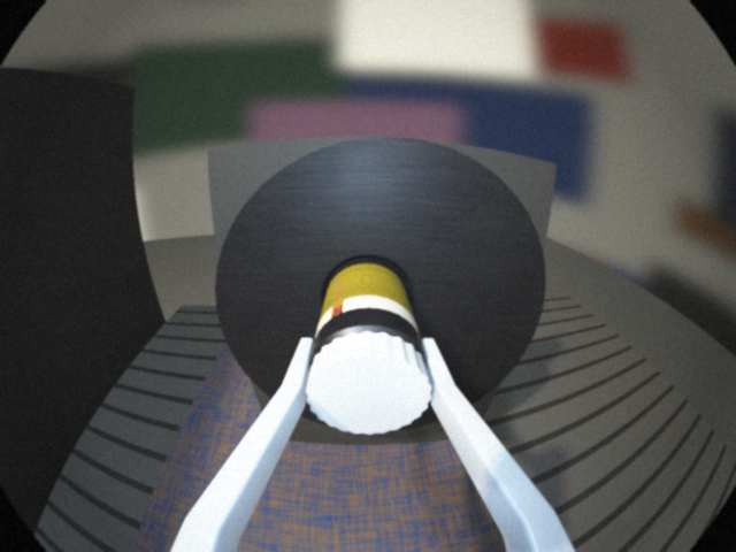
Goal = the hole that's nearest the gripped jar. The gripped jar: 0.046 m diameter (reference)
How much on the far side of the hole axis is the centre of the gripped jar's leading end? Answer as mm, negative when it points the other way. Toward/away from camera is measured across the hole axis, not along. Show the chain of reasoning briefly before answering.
Leading end at [366, 292], hole at [367, 299]
Gap along the axis ≈ 0.2 mm
Pushed straight in, it lands at [366, 292]
Its miss has a component of 7.0 px to the near side
Scale that way ≈ 1.44 px/mm
Offset = 7.0 / 1.44 = 4.9 mm
Answer: -4.9
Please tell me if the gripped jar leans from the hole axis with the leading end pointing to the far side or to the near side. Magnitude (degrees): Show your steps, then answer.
If it were straight, the gripped jar would be seen about 27° from end-on
It's seen about 27° from end-on
Its rear end leans 27 - 27 = 0°
Answer: 0°
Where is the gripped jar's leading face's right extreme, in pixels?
[400, 291]
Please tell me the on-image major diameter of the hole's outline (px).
87
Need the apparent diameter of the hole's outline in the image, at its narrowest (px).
76
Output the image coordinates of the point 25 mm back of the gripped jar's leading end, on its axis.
[366, 314]
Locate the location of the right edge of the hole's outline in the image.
[411, 297]
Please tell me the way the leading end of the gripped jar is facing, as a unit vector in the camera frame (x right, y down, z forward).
[-0.02, -0.40, 0.92]
